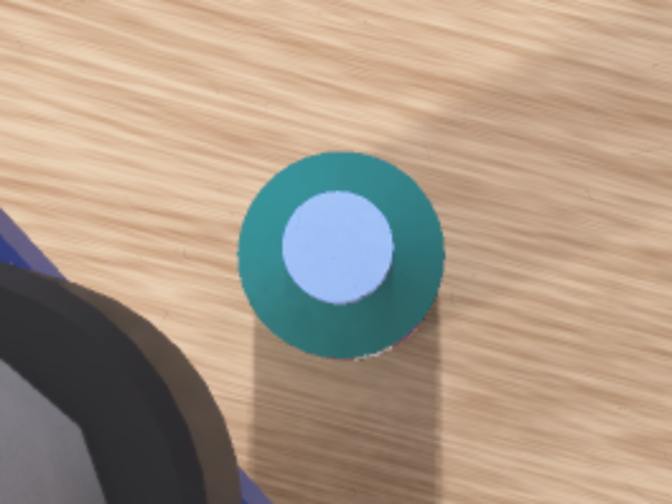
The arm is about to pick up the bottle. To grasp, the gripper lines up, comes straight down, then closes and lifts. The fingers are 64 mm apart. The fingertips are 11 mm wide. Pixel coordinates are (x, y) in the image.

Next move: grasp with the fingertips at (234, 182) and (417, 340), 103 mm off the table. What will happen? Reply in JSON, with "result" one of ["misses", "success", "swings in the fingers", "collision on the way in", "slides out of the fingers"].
{"result": "success"}
